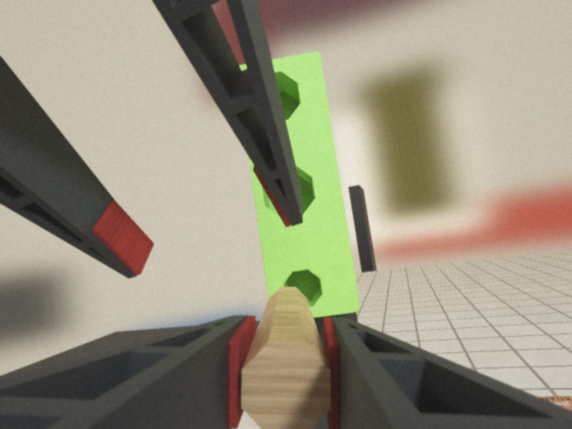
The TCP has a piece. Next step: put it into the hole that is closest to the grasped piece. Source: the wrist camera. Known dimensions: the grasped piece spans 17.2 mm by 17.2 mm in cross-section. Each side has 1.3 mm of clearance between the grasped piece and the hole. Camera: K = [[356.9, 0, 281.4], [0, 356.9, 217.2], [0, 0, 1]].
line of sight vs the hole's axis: 8°
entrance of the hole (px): (302, 289)
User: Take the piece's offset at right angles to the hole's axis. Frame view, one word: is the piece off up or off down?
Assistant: down
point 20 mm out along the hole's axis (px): (302, 295)
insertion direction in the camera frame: [0.07, 0.05, 1.00]
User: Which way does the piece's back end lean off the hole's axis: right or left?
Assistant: right
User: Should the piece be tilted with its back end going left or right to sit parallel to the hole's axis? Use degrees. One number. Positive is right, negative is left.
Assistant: -3
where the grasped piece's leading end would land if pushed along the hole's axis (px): (290, 295)
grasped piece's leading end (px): (287, 306)
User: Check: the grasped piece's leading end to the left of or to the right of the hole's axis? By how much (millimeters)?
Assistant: left, 6.4 mm
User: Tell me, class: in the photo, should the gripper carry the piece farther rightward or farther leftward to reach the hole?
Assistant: It should carry it farther rightward.
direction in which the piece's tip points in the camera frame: [0.02, 0.07, 1.00]
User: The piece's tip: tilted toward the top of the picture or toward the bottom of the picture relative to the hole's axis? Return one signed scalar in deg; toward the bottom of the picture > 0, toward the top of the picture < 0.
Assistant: +1
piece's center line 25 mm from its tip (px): (287, 317)
